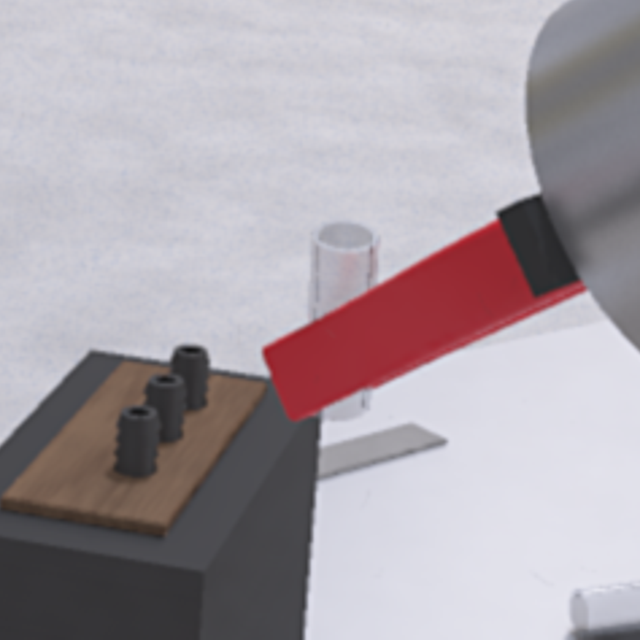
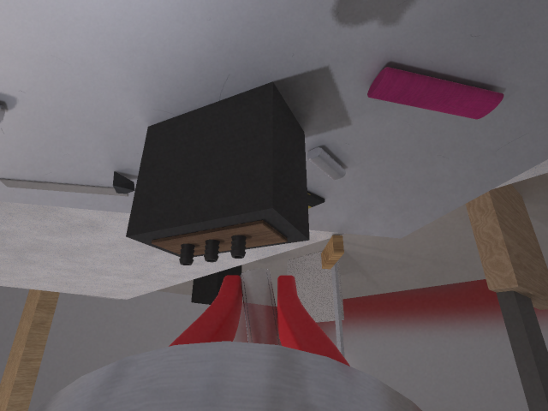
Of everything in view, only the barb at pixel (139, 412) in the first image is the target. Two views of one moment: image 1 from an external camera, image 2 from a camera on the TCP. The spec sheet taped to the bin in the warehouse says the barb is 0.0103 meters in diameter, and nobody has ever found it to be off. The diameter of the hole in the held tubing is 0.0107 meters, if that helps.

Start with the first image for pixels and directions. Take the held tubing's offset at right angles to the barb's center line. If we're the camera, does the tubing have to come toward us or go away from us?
away from us
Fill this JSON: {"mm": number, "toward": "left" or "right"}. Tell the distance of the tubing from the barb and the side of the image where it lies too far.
{"mm": 42.2, "toward": "right"}
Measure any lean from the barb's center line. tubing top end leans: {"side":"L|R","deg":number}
{"side":"L","deg":2}
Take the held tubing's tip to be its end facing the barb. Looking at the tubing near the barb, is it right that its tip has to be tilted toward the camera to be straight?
Yes
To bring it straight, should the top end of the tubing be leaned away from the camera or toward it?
Lean it 11 degrees away from the camera.
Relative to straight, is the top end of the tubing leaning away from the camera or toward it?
It leans 11 degrees toward the camera.
